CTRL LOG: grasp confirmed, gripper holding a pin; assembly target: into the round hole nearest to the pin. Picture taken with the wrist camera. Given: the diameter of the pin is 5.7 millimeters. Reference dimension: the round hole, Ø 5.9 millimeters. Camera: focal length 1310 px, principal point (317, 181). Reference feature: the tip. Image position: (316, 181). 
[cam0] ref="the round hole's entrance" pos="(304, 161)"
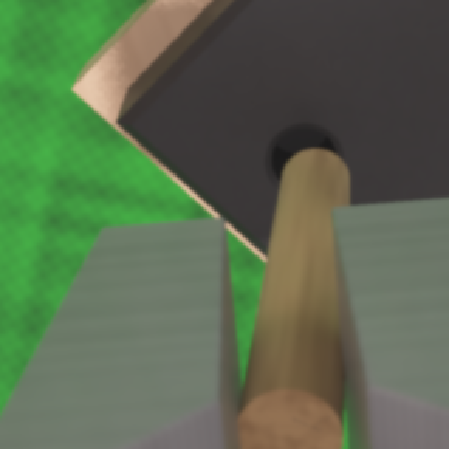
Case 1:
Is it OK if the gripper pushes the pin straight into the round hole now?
Not yet. Swing the pin's rear end 5.1 degrees right, pivoting on its tip. Move the pin 0.7 mm left and 0.7 mm away from the camera. Then push it straight in.
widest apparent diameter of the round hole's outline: 66 px
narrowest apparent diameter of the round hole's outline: 63 px
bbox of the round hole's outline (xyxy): [271, 130, 337, 193]
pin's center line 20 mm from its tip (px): (306, 272)
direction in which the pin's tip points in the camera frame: [0.03, -0.31, 0.95]
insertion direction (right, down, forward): [-0.06, -0.30, 0.95]
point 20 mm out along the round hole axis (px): (317, 239)
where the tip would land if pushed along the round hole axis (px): (310, 153)
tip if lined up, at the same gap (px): (309, 190)
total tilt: 5.1 degrees
